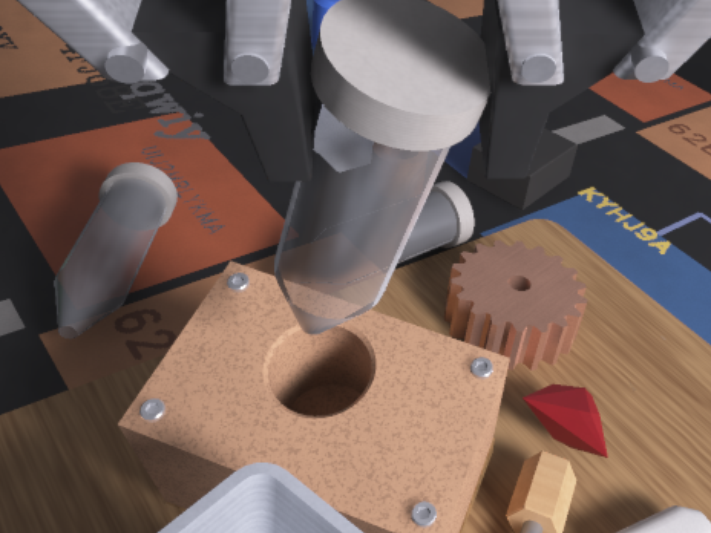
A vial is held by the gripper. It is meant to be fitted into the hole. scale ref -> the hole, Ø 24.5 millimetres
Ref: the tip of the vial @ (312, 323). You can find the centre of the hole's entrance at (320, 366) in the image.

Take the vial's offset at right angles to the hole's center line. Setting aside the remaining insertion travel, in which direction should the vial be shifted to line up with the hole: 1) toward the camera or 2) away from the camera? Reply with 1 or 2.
2
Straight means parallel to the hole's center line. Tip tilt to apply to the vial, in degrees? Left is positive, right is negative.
-15°
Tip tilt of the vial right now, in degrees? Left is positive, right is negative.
+15°
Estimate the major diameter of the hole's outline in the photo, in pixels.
105 px
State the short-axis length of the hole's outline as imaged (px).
90 px
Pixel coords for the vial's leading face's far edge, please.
(311, 312)
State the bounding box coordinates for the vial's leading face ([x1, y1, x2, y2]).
[299, 312, 325, 334]
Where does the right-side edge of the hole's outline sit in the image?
(370, 356)
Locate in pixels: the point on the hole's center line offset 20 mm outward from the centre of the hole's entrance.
(313, 322)
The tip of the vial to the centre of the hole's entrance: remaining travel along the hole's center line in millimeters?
29.1 mm
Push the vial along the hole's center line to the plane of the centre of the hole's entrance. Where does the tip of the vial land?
(322, 388)
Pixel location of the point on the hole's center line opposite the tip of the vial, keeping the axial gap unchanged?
(309, 299)
